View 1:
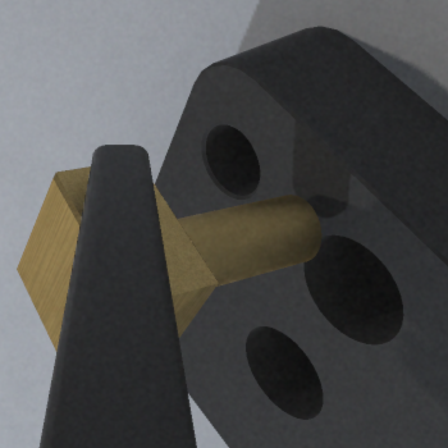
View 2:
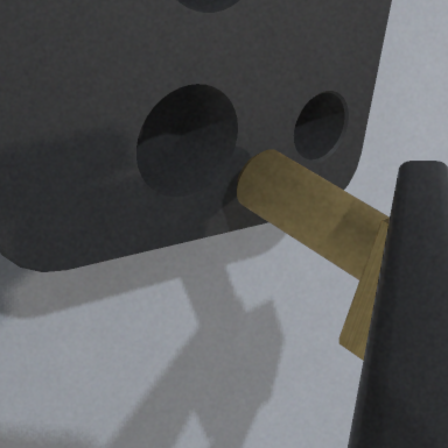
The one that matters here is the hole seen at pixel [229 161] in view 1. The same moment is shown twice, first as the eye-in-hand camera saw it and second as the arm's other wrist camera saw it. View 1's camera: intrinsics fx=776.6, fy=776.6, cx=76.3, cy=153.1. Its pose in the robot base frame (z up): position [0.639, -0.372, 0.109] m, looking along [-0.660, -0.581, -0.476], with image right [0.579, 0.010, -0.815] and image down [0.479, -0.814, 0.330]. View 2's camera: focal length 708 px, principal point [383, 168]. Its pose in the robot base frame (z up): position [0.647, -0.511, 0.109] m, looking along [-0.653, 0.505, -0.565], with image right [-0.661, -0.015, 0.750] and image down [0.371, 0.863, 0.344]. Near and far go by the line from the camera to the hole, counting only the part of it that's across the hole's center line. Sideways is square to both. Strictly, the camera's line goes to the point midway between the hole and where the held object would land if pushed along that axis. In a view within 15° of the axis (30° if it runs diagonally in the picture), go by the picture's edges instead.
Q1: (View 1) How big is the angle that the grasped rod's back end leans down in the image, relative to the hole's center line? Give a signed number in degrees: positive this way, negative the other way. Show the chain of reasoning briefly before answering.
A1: Tip at [301, 226]
30 mm back along its center line: [143, 266]
If it were straight, that would be at [152, 309]
The difference has a component of 43.2 px up in the image
At about 7.49 px/mm, that's 43.2 / 7.49 = 5.8 mm
Its back end leans asin(5.8 / 30) = 11° that way, so its tip points down in the image
Final answer: -11
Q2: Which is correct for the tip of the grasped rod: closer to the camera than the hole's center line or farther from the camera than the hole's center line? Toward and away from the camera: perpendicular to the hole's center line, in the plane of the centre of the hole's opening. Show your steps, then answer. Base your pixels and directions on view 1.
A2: View 1: tip at [301, 226], hole at [229, 161]
View 2: tip at [253, 174], hole at [322, 127]
Let g be the gap along the axis, d the offset away from view 1's camera, and s the offset downward in view 1
s ≈ 14.7 mm
In view 1 it looks -5.5 mm out along the axis: 0.78 g + 0.62 d - 0.04 s = -5.5
In view 2 it looks 11.6 mm across the axis (down is positive): -1.0 d - 0.04 s = 11.6
Solving: g = 3.4 mm, d = -12.2 mm
Final answer: Closer
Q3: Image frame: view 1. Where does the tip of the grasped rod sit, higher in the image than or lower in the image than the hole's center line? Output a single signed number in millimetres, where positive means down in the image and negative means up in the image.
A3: 14.7
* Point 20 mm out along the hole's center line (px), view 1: [140, 203]
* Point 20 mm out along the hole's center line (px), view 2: [404, 164]
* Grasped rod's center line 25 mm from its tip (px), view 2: [374, 248]
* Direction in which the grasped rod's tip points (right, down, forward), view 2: [-0.80, -0.45, 0.40]
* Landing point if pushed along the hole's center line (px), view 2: [240, 167]
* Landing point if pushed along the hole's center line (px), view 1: [316, 218]
